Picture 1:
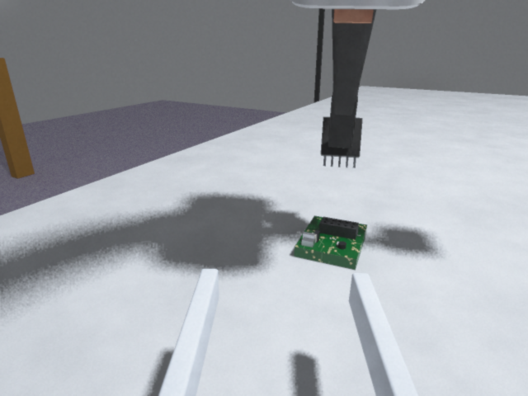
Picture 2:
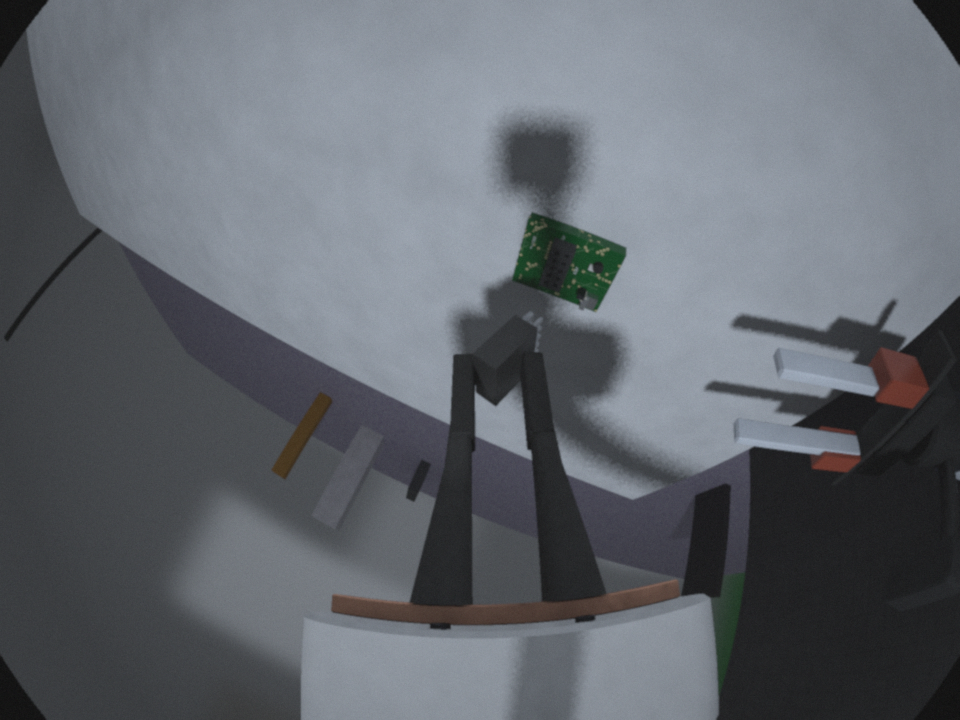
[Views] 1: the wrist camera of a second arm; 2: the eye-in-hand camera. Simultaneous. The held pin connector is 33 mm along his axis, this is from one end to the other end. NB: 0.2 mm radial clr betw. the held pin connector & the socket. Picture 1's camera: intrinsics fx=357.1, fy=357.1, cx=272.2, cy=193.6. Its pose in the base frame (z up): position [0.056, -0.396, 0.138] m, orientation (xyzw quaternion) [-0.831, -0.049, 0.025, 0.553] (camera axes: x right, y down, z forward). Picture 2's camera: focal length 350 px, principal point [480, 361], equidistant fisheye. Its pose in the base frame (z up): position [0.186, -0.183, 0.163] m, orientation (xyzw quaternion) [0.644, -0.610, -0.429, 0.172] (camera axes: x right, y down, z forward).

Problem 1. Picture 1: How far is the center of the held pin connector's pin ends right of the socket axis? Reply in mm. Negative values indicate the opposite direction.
-3.7
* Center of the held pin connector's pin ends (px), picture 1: [339, 167]
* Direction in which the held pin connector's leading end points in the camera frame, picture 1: [-0.07, 1.00, 0.04]
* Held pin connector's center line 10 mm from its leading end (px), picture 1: [340, 152]
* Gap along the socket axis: 42.7 mm
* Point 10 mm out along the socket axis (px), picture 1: [340, 210]
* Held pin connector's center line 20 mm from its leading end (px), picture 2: [506, 360]
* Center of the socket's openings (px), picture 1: [339, 222]
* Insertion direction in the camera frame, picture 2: [0.34, -0.74, 0.57]
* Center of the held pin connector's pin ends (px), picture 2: [534, 332]
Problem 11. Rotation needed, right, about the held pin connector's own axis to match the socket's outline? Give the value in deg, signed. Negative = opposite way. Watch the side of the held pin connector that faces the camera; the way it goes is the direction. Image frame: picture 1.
-10
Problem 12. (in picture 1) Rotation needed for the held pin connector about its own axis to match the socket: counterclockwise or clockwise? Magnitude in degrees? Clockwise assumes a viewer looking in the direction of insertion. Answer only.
10° clockwise
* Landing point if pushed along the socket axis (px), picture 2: [554, 275]
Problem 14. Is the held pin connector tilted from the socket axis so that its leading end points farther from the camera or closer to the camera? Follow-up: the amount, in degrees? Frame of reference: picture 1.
21° closer
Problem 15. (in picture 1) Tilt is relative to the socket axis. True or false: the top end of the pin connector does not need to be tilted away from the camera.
True
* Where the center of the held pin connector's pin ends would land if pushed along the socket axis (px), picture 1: [334, 221]
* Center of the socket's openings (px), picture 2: [556, 270]
